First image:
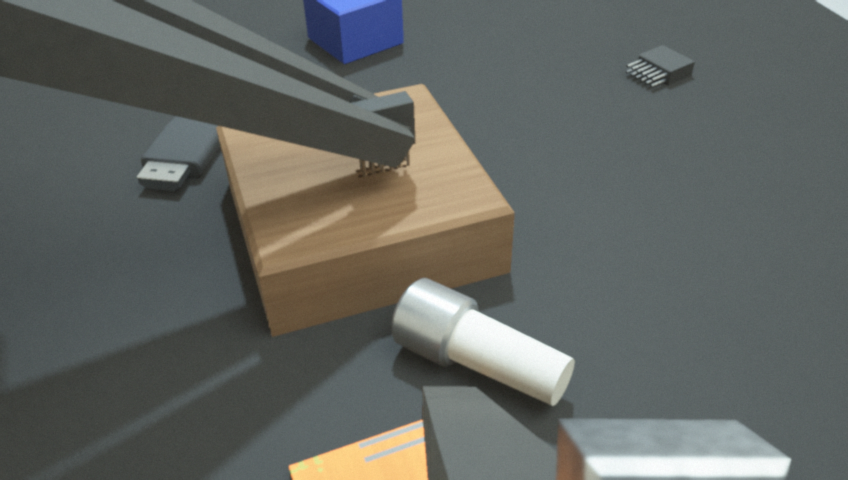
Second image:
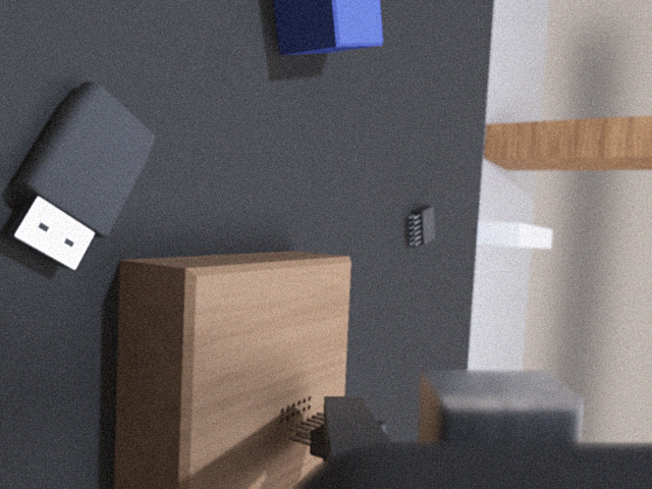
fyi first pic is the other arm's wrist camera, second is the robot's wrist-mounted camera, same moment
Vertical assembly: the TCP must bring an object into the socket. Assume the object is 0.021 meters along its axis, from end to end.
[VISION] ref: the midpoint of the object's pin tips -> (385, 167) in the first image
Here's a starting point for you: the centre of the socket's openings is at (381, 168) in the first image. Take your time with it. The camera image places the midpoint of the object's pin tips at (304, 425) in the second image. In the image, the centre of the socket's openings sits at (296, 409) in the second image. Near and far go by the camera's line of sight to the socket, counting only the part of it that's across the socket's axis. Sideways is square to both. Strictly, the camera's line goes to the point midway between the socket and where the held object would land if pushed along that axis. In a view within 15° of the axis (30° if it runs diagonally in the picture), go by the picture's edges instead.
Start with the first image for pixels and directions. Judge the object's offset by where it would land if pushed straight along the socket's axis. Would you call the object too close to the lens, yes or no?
Yes
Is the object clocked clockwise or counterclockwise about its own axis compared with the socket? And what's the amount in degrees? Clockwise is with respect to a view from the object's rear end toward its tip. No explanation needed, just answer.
Counterclockwise, 2°
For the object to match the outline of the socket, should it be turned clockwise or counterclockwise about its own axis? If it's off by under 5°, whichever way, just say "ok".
ok
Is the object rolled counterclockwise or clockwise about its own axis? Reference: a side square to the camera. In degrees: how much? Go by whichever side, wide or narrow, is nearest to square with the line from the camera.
Counterclockwise, 17°
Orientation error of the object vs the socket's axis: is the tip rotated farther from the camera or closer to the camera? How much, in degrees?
Closer, 1°
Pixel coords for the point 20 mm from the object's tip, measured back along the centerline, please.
(380, 104)
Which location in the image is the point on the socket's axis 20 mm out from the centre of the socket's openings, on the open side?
(376, 106)
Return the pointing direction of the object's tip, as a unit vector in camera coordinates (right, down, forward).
[0.03, 0.76, 0.65]
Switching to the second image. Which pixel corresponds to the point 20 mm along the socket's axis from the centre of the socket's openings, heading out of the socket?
(359, 427)
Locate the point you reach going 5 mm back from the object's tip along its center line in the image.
(319, 429)
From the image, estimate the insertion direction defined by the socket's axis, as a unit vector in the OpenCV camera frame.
[-0.84, -0.07, 0.54]
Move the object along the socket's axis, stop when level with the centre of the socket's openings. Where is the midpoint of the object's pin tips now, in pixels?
(296, 423)
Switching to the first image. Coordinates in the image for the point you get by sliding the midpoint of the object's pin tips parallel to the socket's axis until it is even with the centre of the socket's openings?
(385, 175)
